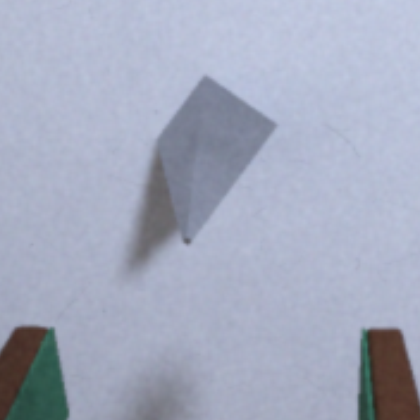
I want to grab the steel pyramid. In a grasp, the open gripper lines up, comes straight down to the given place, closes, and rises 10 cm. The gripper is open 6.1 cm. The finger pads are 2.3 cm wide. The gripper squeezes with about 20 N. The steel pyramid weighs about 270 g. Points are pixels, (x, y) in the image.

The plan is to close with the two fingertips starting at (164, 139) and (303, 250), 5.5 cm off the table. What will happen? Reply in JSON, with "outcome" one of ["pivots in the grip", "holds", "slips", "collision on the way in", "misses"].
{"outcome": "holds"}
